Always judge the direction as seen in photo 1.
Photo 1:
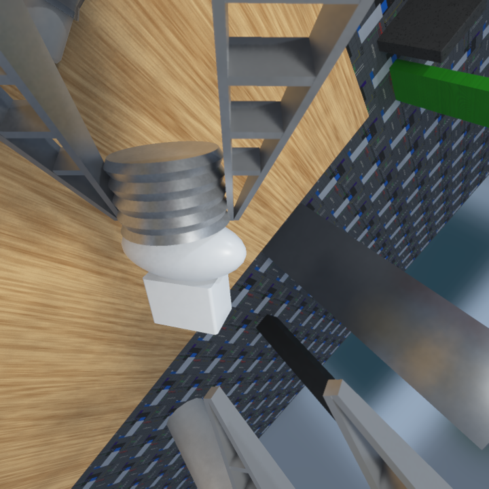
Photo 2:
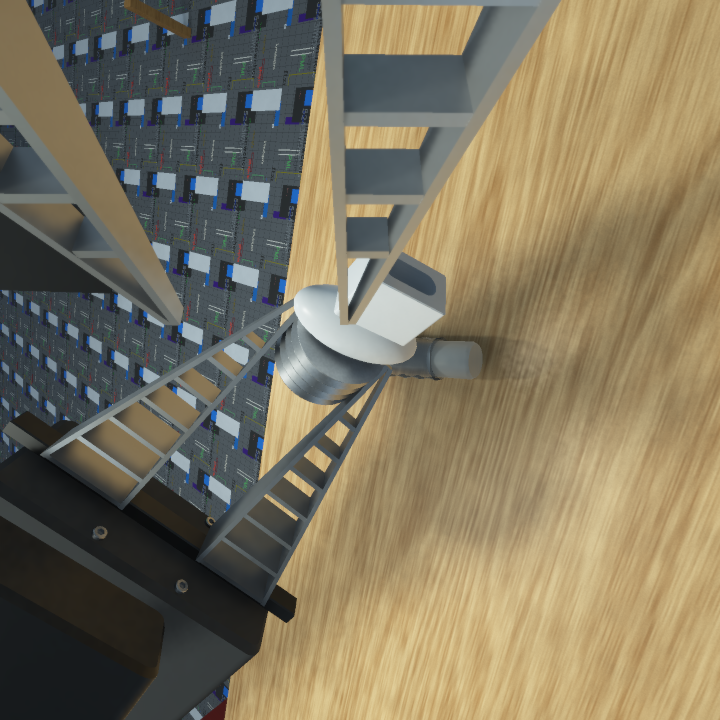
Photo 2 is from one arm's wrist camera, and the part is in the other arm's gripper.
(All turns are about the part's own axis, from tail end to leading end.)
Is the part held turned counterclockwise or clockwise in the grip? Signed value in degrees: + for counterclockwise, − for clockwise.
-19
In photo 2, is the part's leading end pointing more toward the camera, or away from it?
toward
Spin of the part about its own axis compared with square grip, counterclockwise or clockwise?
clockwise
